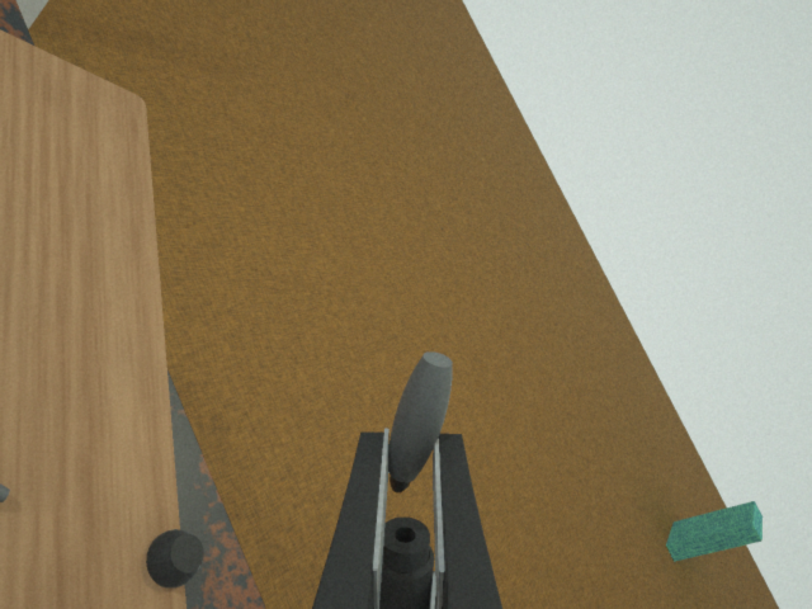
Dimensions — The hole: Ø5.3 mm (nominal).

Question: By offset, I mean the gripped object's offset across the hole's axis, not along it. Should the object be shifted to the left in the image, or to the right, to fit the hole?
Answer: It should be shifted to the right.

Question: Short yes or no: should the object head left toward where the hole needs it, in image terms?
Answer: No

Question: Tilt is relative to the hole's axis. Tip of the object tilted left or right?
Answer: Left

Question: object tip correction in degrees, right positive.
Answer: 11

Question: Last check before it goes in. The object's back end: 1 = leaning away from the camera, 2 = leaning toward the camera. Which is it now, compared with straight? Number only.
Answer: 1
